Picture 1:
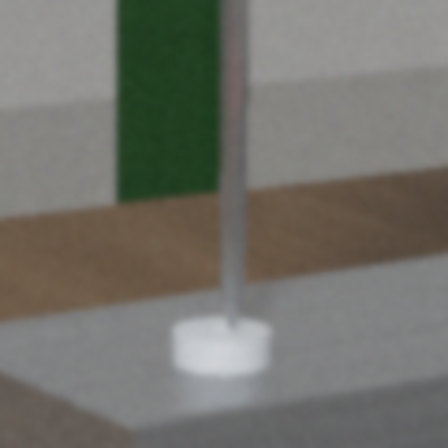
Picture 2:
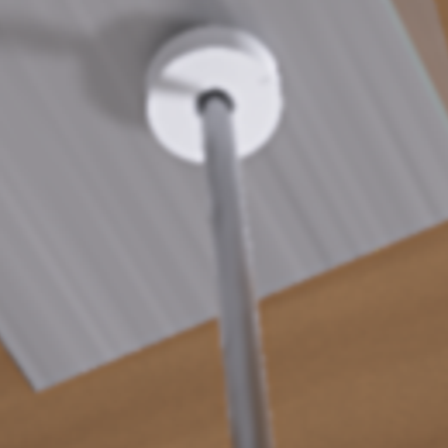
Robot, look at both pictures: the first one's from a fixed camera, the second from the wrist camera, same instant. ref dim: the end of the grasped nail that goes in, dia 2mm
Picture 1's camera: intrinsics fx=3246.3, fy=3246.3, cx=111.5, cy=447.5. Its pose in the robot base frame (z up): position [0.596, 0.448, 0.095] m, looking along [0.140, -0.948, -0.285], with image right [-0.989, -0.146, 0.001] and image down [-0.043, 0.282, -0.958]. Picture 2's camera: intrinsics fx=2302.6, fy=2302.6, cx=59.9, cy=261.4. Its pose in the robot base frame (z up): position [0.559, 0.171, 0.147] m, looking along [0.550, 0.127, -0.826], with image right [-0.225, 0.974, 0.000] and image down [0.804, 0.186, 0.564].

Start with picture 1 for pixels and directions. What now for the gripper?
Shift the grasped nail 0.8 mm left. Then push it straight in.
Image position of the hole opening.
[222, 330]
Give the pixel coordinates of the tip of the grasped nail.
[231, 327]
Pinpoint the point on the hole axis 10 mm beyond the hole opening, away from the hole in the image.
[223, 208]
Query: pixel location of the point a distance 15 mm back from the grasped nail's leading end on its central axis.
[234, 144]
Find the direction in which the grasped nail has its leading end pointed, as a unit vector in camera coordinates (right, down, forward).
[0.00, 0.96, 0.29]
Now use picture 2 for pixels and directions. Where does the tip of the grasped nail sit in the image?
[214, 96]
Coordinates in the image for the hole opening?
[214, 106]
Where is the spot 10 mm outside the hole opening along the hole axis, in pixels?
[224, 197]
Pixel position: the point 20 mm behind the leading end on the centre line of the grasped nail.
[235, 290]
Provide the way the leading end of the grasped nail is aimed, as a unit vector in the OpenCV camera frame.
[0.00, -0.56, 0.83]
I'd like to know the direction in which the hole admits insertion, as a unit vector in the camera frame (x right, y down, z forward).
[0.00, -0.56, 0.83]
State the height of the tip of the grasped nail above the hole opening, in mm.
0.2
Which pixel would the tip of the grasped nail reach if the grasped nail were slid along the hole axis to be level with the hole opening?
[213, 94]
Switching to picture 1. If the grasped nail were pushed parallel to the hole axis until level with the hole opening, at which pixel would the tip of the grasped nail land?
[231, 329]
